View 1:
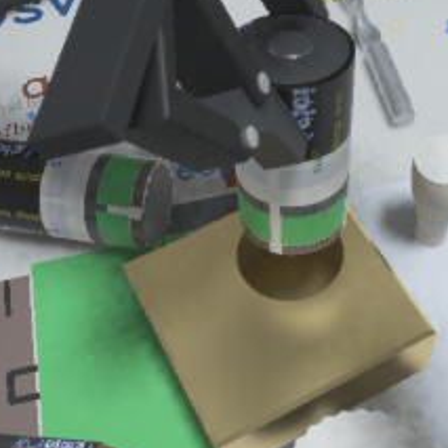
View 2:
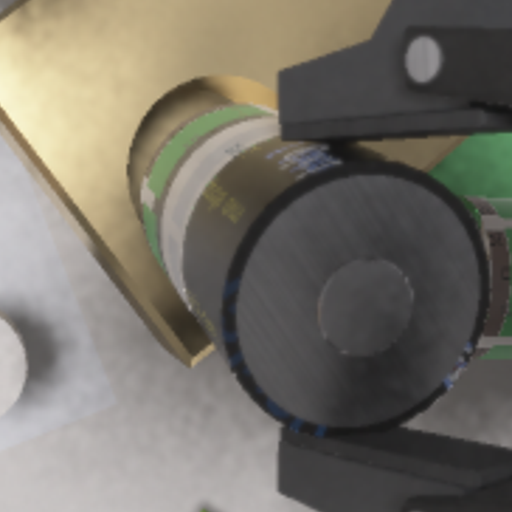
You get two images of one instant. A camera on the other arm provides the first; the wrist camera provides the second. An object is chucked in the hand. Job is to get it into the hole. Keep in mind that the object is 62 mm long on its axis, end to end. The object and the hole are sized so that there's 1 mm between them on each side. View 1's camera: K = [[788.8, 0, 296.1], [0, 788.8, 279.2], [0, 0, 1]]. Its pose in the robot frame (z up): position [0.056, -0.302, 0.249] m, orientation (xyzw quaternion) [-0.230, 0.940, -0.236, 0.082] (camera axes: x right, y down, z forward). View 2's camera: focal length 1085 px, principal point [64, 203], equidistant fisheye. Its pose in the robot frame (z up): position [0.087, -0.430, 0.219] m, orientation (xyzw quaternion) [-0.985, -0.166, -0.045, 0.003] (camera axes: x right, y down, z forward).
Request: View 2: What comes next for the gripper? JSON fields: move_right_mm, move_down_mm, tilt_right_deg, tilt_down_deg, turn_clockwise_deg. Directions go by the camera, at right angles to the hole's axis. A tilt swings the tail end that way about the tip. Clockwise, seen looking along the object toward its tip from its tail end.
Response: {"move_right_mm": 1.0, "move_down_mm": -5.2, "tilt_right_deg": 0, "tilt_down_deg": -11, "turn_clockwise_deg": 0}

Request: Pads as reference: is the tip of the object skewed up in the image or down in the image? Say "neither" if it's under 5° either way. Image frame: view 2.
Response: up

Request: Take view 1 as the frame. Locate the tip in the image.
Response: [293, 216]

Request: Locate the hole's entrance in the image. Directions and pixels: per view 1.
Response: [290, 253]

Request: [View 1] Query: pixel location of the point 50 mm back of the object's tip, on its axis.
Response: [291, 83]

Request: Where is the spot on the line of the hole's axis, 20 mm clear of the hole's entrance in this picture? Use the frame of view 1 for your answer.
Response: [286, 219]

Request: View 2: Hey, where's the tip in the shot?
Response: [237, 202]

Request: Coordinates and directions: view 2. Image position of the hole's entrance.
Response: [223, 172]

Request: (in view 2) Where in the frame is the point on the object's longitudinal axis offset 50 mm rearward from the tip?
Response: [332, 280]

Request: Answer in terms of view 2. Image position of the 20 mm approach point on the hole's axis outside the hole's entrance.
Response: [252, 169]

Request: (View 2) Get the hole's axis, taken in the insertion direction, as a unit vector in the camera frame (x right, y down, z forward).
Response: [-0.09, -0.01, 1.00]

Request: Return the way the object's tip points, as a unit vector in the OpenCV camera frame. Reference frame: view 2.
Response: [-0.08, -0.19, 0.98]

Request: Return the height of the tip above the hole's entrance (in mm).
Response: 14.2 mm

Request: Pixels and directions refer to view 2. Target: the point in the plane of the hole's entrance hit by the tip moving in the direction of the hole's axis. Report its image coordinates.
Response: [217, 201]

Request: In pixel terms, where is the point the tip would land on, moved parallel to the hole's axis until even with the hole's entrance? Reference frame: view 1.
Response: [295, 240]

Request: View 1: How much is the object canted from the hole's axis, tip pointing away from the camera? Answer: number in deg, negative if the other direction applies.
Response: -10

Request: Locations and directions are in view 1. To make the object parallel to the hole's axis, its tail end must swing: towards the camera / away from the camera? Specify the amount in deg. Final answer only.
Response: towards, 10°
